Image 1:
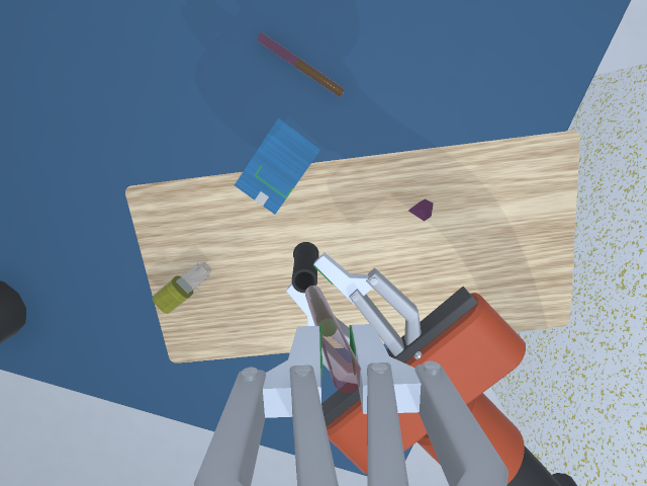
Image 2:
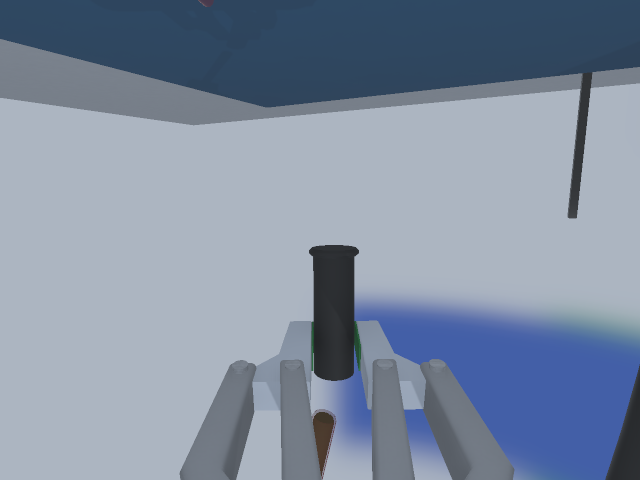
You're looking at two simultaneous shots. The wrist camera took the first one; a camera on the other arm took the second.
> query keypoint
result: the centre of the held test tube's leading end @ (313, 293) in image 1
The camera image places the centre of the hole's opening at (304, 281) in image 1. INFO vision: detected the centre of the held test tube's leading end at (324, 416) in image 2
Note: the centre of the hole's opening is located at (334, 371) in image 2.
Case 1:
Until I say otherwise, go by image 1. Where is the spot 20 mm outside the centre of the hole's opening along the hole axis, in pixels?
(303, 296)
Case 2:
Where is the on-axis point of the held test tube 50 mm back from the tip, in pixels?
(326, 324)
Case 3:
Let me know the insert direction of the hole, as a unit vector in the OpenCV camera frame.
[-0.02, -0.32, 0.95]
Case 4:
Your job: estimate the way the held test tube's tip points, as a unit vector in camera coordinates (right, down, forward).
[-0.13, -0.13, 0.98]
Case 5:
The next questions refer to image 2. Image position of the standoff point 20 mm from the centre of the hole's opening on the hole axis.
(334, 421)
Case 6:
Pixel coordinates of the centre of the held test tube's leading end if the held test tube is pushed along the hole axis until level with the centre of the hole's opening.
(324, 375)
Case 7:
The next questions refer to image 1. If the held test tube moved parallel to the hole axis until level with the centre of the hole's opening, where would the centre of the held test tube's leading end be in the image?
(313, 281)
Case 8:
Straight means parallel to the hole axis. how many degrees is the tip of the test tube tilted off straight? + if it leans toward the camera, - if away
-11°
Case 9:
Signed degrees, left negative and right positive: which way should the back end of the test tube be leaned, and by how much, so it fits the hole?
-6°
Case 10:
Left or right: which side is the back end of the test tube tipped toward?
Right
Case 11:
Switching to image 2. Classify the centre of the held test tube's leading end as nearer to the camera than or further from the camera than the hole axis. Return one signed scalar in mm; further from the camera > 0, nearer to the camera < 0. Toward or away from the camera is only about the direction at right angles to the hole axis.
-3.8
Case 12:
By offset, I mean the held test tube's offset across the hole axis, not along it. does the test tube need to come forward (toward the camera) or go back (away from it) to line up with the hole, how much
back, 3.8 mm
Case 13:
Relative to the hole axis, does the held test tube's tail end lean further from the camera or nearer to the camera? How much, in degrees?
further, 3°
